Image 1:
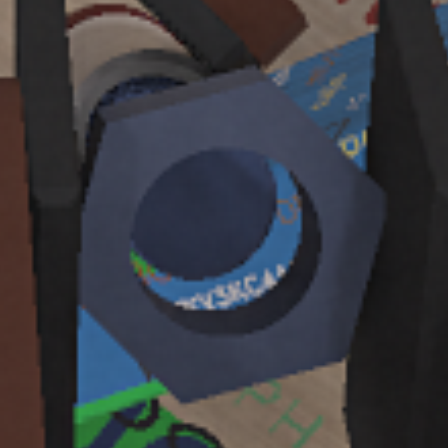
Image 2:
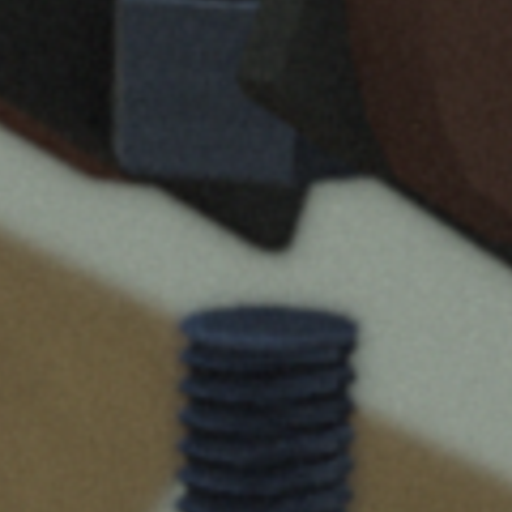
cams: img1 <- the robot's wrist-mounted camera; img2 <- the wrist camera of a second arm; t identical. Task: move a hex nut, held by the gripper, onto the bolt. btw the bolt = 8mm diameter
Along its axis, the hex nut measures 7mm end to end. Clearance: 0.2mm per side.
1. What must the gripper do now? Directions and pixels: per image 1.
It's lined up and straight, so push it straight on.
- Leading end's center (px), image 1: [210, 220]
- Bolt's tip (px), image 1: [196, 201]
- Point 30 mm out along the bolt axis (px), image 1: [268, 302]
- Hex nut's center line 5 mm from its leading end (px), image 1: [221, 236]
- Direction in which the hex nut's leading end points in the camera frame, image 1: [-0.01, -0.09, 1.00]
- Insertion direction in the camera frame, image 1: [-0.01, -0.09, 1.00]
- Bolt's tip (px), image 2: [269, 319]
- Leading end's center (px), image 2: [272, 162]
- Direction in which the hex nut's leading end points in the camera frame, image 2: [0.00, 0.96, 0.27]
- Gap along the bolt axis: 6.5 mm
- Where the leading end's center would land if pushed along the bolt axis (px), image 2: [268, 319]
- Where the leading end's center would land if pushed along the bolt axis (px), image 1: [197, 202]
